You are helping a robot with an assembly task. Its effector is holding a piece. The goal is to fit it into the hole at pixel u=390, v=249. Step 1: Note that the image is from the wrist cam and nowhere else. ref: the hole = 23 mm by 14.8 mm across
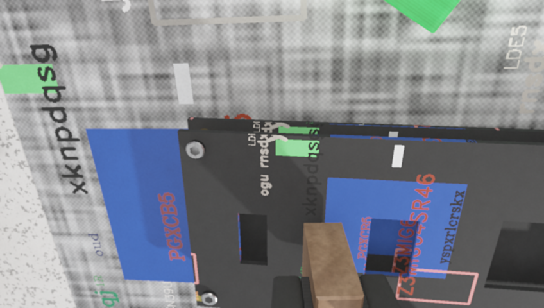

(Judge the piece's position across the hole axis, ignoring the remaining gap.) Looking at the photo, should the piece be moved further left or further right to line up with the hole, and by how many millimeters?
Further right, 22.2 mm
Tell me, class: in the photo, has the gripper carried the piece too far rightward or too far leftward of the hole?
It has carried it too far leftward.
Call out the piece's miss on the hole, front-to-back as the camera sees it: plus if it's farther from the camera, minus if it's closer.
-6.3 mm
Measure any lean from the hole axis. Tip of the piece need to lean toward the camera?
No
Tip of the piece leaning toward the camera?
Yes
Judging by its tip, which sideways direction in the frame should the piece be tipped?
Right
